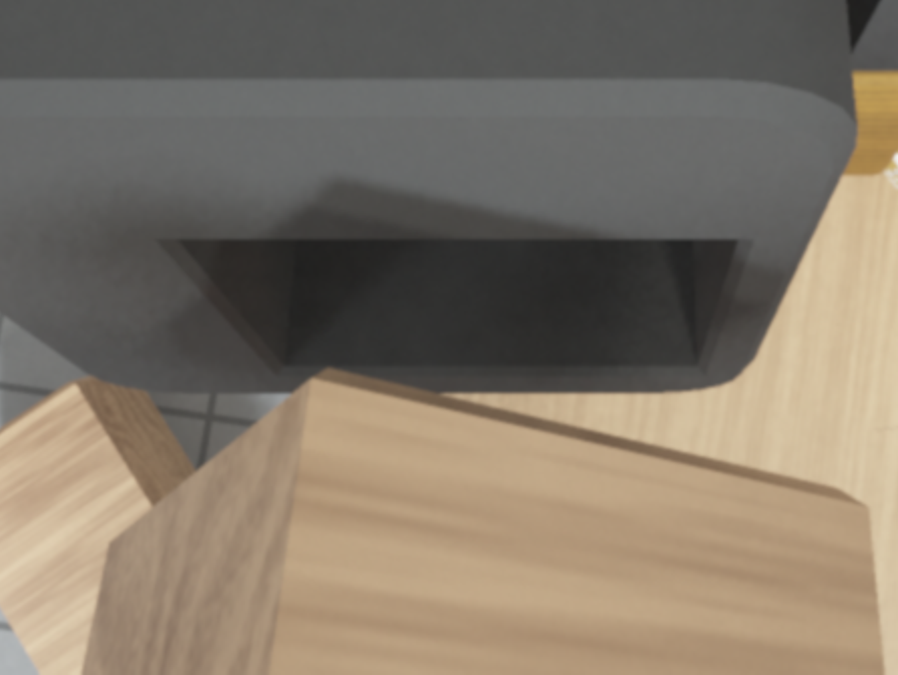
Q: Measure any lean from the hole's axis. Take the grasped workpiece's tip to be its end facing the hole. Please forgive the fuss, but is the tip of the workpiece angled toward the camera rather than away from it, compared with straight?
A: No
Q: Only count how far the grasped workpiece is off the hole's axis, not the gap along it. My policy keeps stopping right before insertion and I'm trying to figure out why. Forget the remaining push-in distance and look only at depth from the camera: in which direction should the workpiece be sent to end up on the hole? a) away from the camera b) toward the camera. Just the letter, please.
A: a
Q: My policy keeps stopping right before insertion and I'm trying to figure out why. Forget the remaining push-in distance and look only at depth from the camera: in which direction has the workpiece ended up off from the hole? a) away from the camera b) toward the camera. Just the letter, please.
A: b
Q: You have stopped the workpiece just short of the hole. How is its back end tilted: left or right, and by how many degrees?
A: Left, 2°
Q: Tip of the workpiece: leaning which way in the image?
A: Right
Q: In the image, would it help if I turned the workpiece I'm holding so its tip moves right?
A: No
